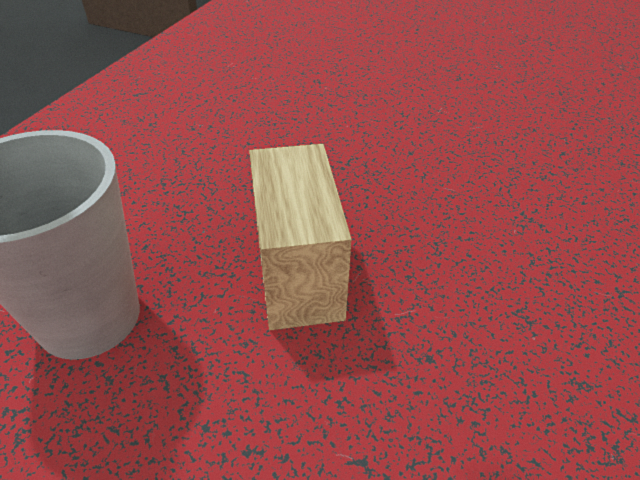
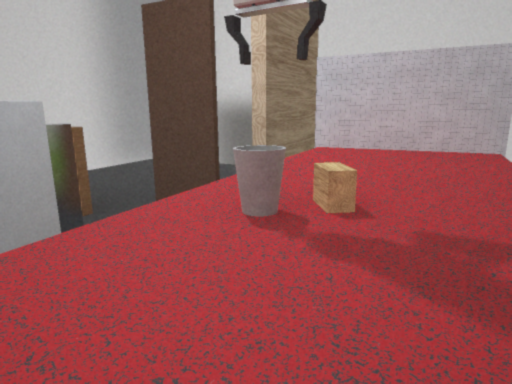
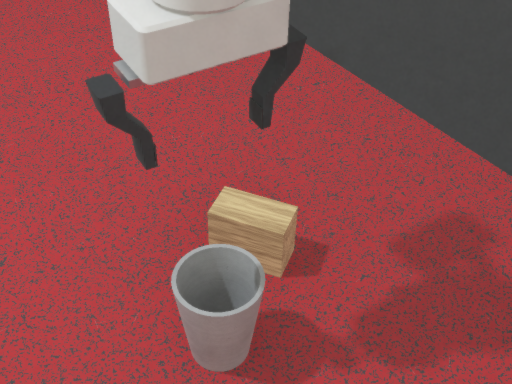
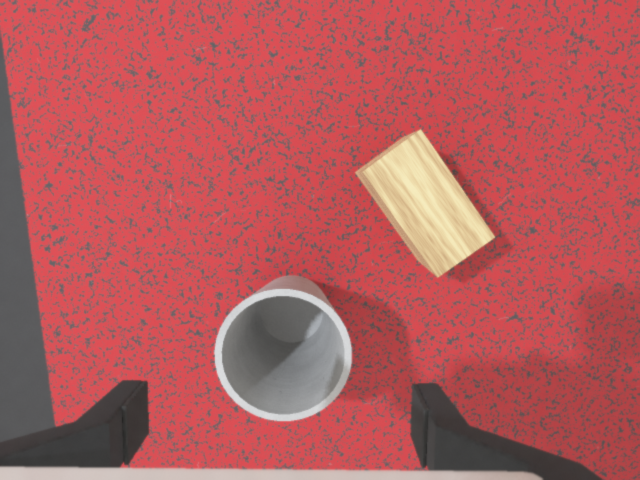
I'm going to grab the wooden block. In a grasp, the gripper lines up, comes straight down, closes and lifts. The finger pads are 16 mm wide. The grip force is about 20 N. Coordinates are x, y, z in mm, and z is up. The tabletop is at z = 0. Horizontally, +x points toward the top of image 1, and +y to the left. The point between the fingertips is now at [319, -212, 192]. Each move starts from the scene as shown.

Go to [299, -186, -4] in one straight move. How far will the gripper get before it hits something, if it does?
About 171 mm

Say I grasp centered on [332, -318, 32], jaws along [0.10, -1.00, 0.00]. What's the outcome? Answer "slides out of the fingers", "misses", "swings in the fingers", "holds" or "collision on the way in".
collision on the way in

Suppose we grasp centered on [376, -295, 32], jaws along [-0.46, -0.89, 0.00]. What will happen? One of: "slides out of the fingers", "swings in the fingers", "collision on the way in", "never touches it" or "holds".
slides out of the fingers

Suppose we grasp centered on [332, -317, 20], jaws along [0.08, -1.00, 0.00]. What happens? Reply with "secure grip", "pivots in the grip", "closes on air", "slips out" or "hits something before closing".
hits something before closing

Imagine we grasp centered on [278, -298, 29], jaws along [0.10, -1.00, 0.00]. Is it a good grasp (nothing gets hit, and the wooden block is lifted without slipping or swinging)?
No.

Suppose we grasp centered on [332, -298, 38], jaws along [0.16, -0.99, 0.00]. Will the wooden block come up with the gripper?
Yes.

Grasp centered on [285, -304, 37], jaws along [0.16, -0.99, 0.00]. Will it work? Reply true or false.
false

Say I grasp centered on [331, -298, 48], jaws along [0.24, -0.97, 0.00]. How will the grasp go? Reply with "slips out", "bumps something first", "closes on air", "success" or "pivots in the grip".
success

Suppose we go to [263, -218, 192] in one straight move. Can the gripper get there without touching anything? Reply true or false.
true

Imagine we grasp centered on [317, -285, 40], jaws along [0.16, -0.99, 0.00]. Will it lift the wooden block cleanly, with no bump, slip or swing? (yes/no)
no

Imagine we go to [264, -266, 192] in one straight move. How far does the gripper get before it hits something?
All the way
